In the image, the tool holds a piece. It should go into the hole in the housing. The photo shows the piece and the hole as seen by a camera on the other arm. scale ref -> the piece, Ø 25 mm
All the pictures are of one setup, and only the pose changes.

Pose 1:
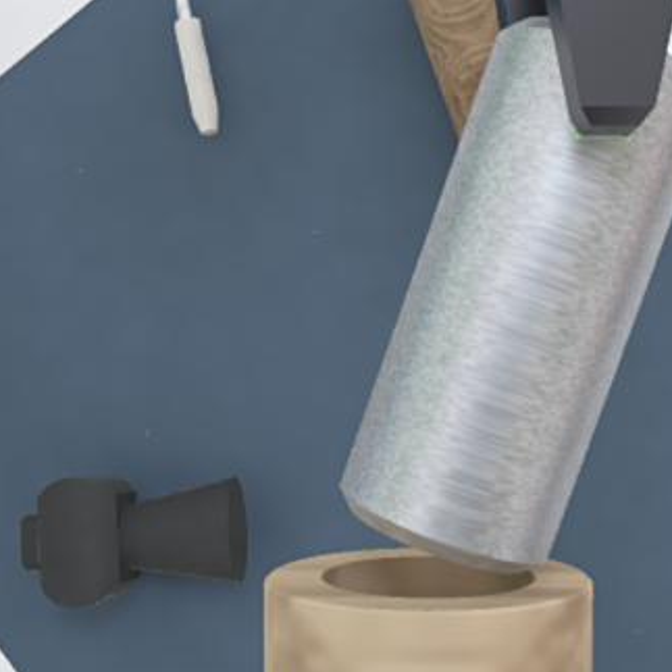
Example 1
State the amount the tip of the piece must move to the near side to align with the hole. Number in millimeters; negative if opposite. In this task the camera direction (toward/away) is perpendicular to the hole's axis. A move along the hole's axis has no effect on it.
-5.7
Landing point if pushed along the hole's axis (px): [437, 585]

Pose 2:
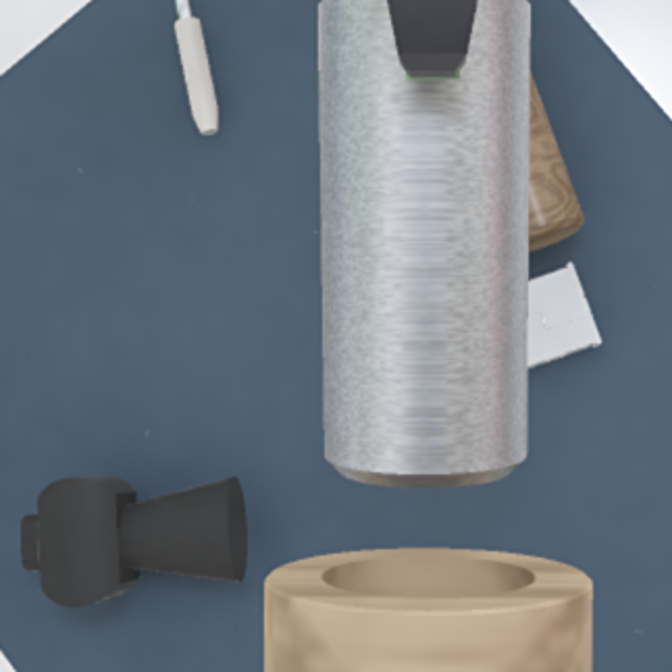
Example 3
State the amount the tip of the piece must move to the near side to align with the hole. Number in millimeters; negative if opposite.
+5.1
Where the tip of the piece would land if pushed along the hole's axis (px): [425, 567]

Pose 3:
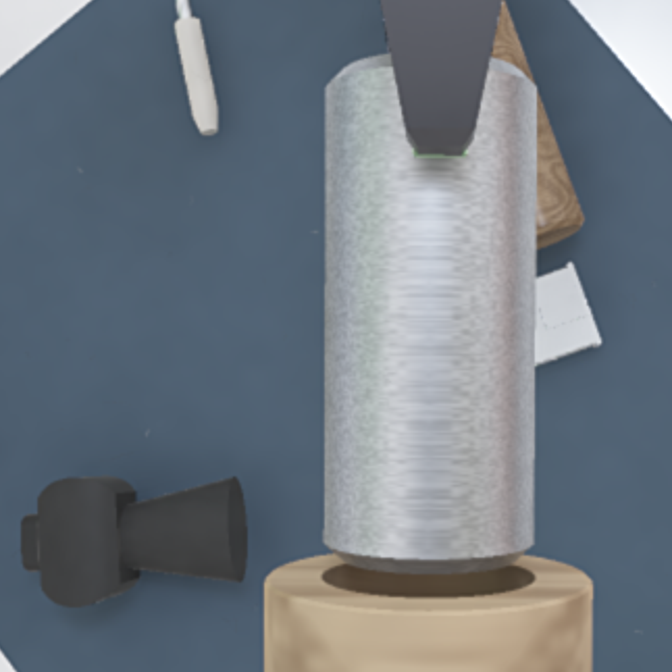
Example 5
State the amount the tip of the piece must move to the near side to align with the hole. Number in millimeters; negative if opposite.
0.0
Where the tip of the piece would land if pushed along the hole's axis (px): [428, 575]

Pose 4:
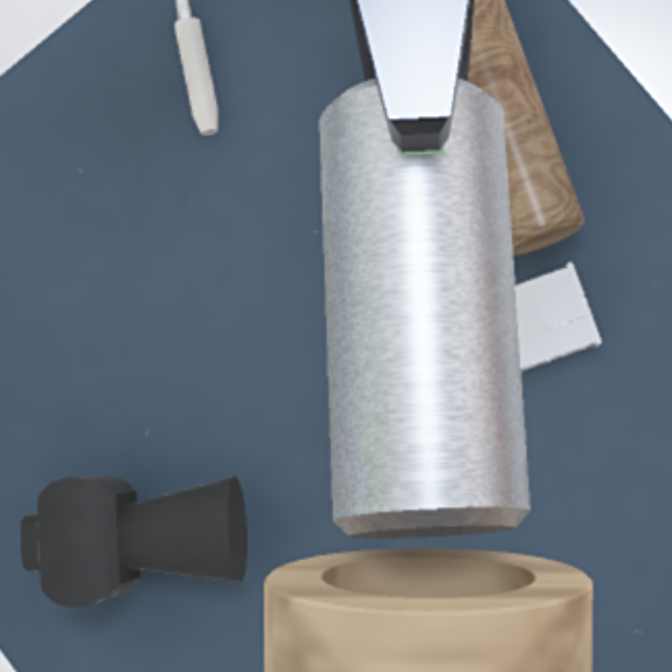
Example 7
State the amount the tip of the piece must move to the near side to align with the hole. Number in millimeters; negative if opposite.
+7.8
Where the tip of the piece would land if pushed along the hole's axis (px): [432, 563]

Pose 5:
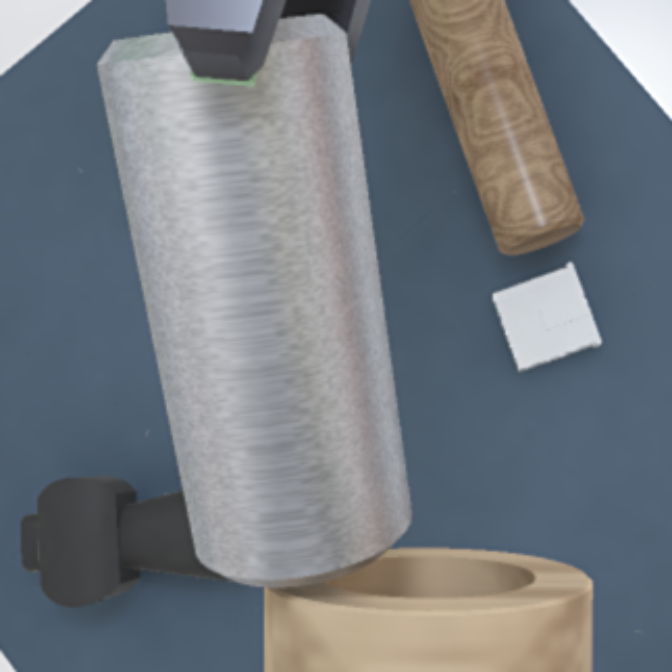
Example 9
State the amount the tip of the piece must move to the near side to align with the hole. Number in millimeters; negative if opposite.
-3.7
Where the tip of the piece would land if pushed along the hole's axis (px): [306, 581]

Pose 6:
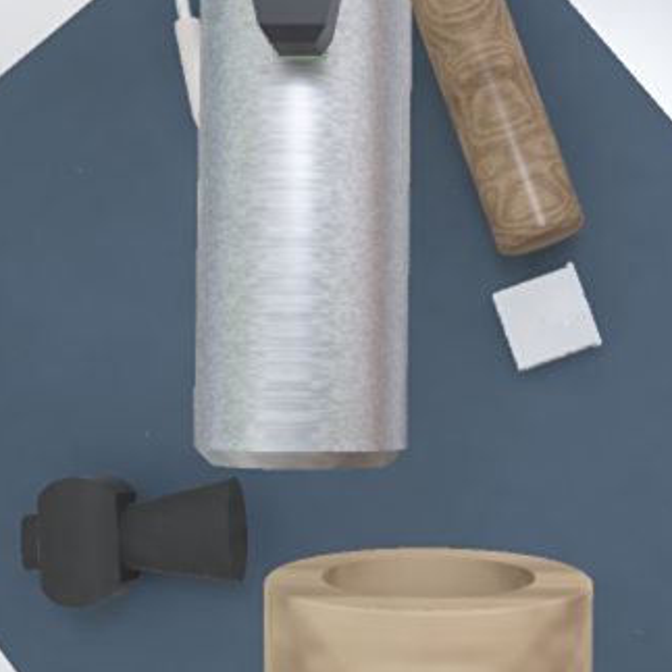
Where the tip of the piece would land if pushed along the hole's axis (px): [300, 575]

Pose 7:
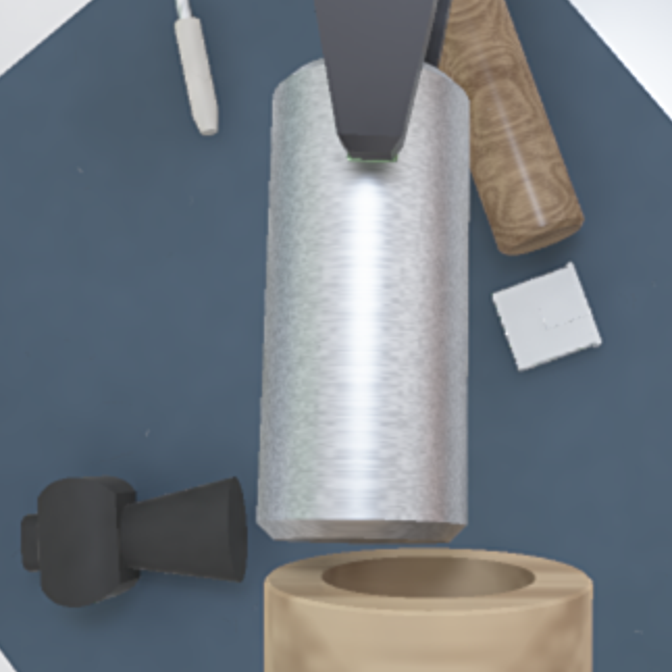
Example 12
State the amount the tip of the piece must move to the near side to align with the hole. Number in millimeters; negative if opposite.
+0.3
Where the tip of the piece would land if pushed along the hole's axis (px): [361, 574]

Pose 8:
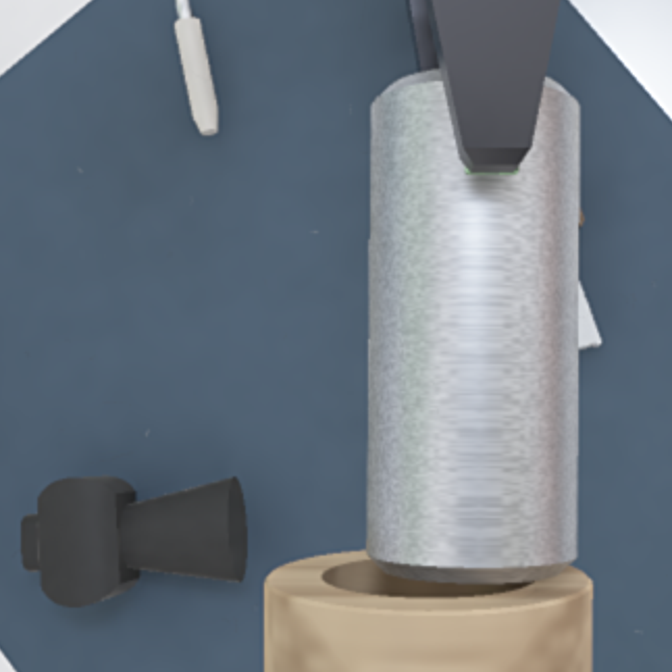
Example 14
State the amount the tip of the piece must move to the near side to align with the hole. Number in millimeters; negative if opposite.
-0.4
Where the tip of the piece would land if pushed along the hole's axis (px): [471, 576]
